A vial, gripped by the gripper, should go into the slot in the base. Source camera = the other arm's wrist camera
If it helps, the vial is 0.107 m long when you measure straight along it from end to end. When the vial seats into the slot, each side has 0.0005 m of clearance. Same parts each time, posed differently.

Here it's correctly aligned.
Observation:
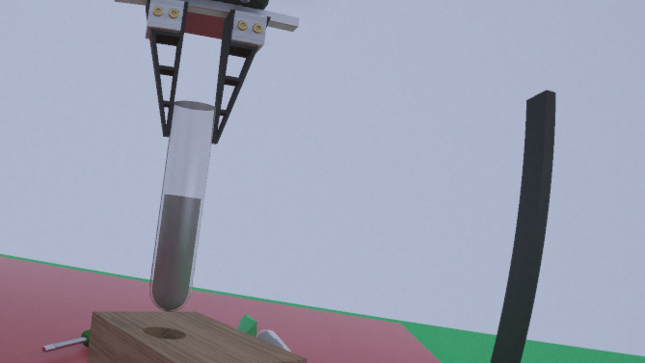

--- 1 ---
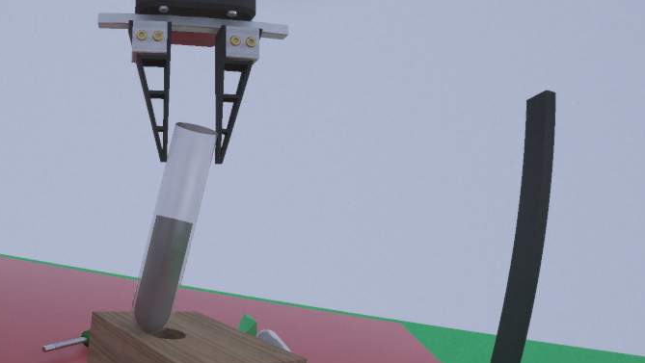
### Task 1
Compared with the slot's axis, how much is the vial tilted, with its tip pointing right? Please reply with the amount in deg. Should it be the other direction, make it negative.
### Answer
-6
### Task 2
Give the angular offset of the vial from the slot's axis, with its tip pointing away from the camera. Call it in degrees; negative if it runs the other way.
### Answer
-1
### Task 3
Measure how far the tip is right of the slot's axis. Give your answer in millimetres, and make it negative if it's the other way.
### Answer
-8.9
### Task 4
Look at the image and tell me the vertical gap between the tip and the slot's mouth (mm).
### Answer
0.4

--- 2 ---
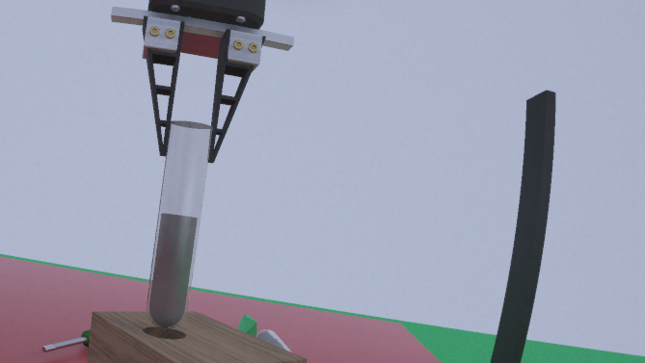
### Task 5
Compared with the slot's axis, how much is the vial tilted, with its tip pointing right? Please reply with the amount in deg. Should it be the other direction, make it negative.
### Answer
0
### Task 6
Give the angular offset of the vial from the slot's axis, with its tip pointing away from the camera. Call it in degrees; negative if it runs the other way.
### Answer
0
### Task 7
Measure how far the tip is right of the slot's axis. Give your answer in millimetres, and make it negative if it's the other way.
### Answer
-0.4
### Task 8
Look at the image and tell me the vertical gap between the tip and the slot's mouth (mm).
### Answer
2.1

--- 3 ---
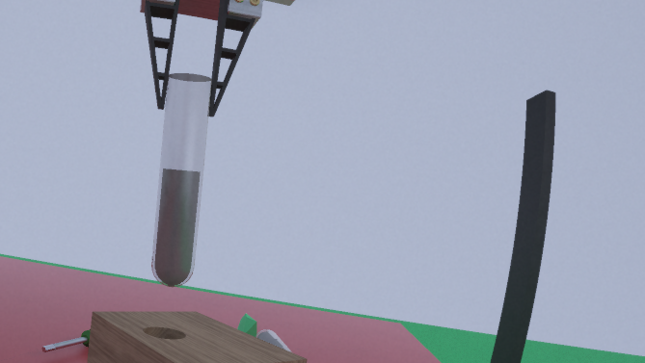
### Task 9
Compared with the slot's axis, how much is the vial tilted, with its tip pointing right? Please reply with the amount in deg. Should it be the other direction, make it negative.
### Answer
+2
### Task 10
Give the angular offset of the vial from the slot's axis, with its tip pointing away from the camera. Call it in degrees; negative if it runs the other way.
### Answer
+4
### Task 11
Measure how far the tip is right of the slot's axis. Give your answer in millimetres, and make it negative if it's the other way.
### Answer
+0.1
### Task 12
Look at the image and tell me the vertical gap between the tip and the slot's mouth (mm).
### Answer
25.2

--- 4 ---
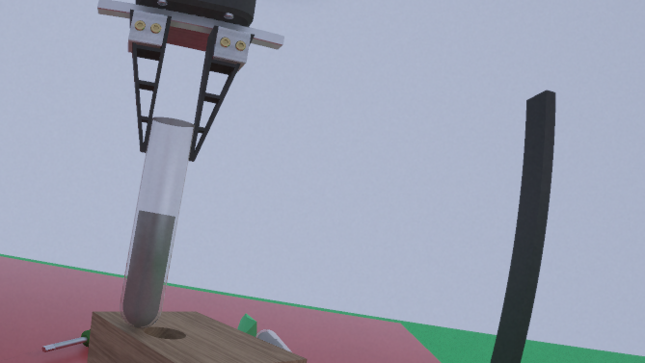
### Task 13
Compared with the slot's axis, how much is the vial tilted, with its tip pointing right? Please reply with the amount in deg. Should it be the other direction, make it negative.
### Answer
-2
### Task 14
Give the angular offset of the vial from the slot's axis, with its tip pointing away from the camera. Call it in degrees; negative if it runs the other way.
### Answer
-1
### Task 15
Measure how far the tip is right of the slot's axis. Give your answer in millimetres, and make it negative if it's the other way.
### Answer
-14.4
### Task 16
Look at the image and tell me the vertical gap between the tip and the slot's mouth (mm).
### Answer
1.8

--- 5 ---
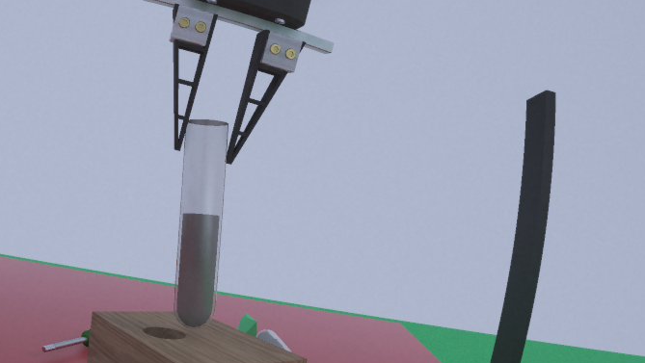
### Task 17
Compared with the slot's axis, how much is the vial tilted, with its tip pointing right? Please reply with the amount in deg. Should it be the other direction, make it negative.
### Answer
+4
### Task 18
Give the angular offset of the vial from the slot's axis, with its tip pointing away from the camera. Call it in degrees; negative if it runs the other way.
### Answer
+1
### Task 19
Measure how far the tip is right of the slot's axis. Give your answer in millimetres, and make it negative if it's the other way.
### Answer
+14.4
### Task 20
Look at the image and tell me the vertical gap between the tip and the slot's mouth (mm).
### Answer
4.3

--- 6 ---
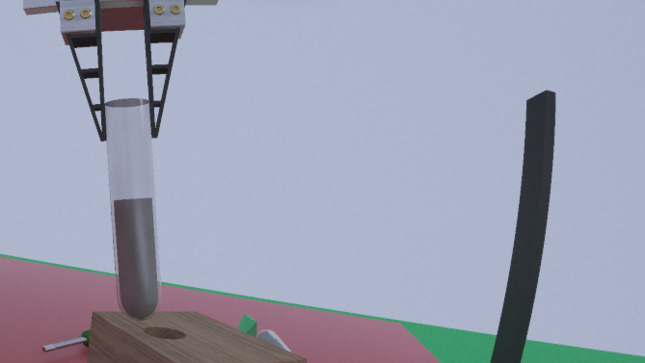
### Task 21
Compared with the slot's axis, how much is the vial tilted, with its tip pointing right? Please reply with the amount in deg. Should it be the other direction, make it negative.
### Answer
+11
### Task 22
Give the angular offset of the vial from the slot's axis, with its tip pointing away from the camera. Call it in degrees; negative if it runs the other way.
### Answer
0
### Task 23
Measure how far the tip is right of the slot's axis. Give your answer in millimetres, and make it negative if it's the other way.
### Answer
-12.8
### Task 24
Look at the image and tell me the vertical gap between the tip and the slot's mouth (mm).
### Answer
8.5
